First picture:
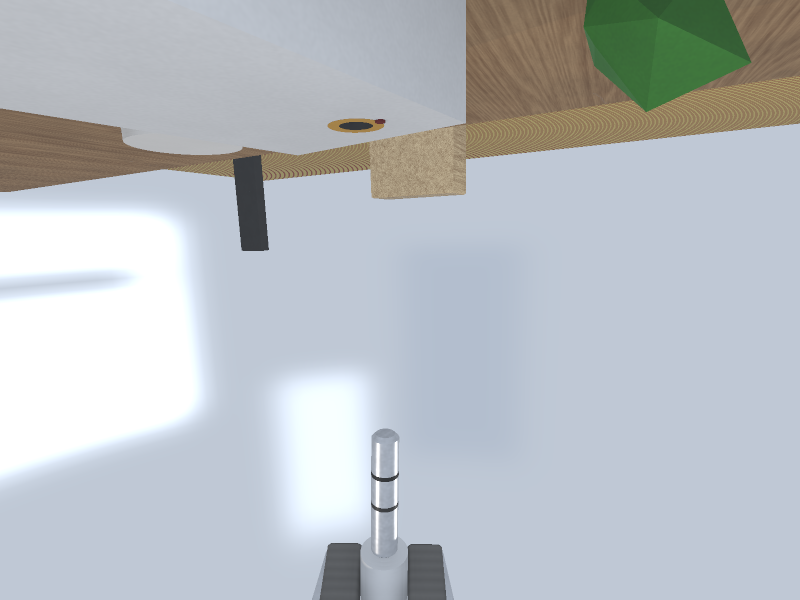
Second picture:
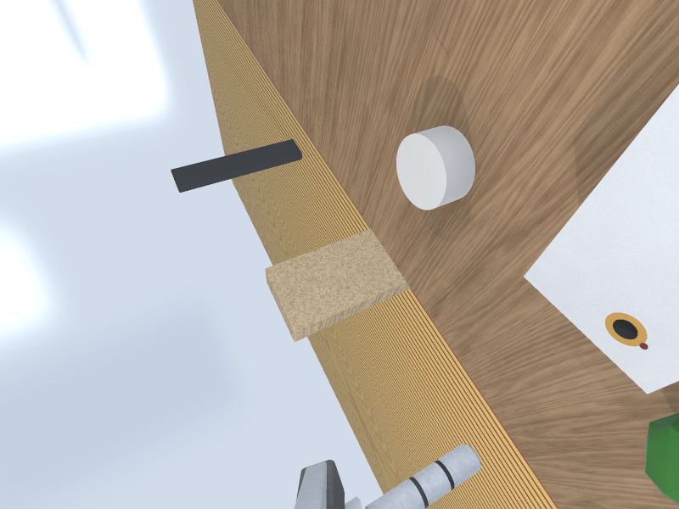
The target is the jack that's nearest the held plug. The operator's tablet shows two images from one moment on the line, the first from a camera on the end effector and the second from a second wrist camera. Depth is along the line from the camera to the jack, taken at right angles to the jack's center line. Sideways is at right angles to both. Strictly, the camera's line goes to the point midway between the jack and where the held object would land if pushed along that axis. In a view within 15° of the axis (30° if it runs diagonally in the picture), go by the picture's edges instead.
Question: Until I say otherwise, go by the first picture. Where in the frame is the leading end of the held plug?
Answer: (385, 433)

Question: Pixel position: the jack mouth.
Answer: (356, 125)

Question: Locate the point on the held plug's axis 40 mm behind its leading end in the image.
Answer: (384, 587)

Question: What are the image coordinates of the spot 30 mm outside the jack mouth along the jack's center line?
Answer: (362, 275)

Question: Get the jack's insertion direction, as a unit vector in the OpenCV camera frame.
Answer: [-0.03, -0.98, -0.17]

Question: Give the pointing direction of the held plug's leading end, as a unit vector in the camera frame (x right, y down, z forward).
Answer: [0.01, -0.99, -0.16]

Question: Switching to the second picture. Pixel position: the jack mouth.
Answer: (625, 329)

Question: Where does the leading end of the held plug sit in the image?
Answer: (473, 455)

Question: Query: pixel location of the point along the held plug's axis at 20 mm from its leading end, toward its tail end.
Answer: (406, 499)

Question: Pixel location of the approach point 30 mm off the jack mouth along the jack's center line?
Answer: (561, 373)

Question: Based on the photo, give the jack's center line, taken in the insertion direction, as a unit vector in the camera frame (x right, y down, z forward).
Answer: [0.88, -0.34, 0.33]

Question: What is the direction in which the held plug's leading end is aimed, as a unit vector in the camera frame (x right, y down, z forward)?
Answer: [0.89, -0.30, 0.35]

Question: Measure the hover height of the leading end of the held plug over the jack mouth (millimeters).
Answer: 65.9 mm

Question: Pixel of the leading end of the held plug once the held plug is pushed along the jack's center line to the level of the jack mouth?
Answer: (632, 340)

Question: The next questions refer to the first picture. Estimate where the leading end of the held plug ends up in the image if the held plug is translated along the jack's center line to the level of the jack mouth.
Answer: (373, 124)

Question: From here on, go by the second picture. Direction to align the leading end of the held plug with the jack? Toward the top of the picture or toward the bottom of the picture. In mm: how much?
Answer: Up, 3.4 mm

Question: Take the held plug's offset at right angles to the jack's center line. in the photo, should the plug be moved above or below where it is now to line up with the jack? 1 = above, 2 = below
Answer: 1

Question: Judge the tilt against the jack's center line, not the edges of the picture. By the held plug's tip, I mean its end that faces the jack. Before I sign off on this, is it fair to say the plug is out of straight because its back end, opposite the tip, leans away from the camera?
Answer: No

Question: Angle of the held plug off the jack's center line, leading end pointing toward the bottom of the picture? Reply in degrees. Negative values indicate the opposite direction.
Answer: 1

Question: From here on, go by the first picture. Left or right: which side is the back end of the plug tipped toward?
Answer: Left

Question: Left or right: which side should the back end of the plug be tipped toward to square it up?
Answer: Right
